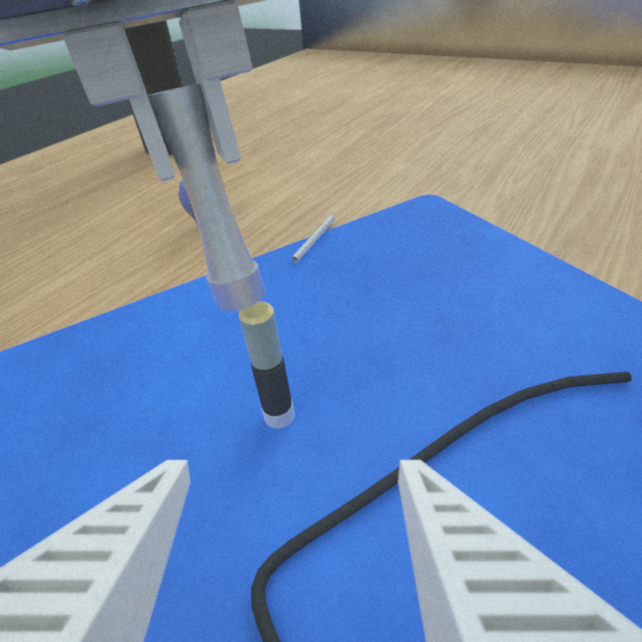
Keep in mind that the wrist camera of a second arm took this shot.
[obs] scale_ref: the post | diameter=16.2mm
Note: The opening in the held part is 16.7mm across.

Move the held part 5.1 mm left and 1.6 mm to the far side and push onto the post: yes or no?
No. That move goes the wrong way. Tilt the held part's rear end 3.6 deg right and 10.9 deg to the near side, pivoting on its bottom. Shift the held part 5.1 mm right and 1.6 mm to the far side. Then push it straight on.
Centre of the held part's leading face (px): [240, 298]
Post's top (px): [255, 309]
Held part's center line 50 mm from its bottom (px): [204, 185]
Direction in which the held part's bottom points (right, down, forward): [0.18, 0.83, 0.52]
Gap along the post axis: 9.4 mm
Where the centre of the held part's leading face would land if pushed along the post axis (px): [244, 314]
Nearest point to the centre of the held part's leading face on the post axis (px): [251, 293]
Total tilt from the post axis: 11.5 deg
